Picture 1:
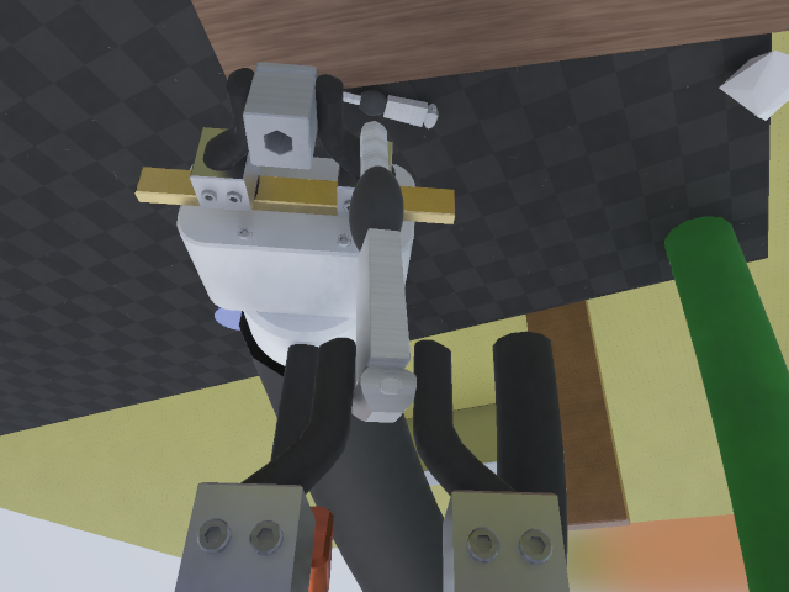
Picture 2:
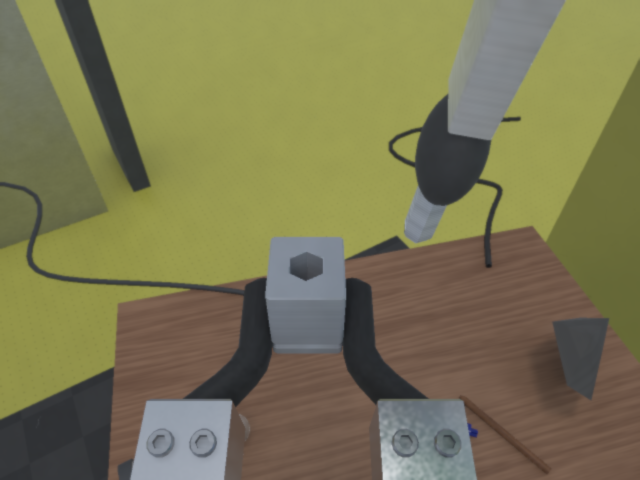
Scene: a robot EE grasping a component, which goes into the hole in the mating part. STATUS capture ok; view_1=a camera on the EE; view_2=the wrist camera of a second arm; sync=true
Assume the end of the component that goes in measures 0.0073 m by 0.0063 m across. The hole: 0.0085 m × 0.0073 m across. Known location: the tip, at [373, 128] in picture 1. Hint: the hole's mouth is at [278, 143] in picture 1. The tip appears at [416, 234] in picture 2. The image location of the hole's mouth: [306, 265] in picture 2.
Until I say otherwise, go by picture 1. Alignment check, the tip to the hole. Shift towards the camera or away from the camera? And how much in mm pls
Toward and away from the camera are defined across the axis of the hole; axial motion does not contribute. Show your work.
Picture 1: tip at [373, 128], hole at [278, 143]
Picture 2: tip at [416, 234], hole at [306, 265]
Let g be the gap along the axis, d the offset away from picture 1's camera, and s the offset to the right in picture 1
s ≈ 23.7 mm
In picture 1 it looks -9.7 mm out along the axis: 0.67 g + 0.74 d - 0.08 s = -9.7
In picture 2 it looks 6.3 mm out along the axis: 0.64 g - 0.75 d - 0.14 s = 6.3
Solving: g = 1.3 mm, d = -11.7 mm
So: Away, 11.7 mm
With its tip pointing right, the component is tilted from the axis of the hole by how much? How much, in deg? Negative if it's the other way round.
-6
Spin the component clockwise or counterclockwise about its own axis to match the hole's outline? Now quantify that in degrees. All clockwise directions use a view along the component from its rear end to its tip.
Counterclockwise, 9 degrees
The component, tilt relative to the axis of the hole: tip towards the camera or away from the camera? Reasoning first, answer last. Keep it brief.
Tip at [373, 128]
50 mm back along its center line: [379, 301]
If it were straight, that would be at [361, 285]
The difference has a component of 15.9 px away from the camera
At about 2.75 px/mm, that's 15.9 / 2.75 = 5.8 mm
Its rear end leans asin(5.8 / 50) = 7° that way, so its tip points towards the camera
So: Towards
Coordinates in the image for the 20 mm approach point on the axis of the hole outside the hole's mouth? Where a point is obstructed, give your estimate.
[266, 197]
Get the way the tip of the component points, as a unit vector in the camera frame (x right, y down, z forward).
[-0.04, -0.89, 0.46]
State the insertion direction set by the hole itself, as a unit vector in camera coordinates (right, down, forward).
[0.03, -0.82, 0.57]
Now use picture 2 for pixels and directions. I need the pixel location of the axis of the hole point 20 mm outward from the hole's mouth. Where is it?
[304, 197]
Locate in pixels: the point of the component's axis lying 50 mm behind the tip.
[501, 29]
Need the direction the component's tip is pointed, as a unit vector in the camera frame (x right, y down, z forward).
[-0.08, 0.58, 0.81]
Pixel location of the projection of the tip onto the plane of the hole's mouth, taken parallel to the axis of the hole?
[415, 237]
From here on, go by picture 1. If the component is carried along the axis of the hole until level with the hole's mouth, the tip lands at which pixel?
[373, 125]
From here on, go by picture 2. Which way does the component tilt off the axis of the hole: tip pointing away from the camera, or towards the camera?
Away
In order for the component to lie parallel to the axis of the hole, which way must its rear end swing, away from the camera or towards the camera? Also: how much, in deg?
Away, 7 degrees
